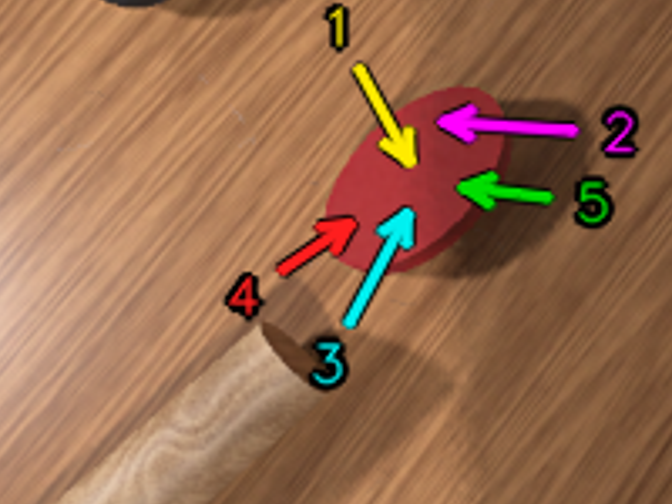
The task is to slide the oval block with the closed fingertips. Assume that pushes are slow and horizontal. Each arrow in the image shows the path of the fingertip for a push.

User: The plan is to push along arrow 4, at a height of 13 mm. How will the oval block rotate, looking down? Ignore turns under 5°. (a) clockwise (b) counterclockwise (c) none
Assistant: c
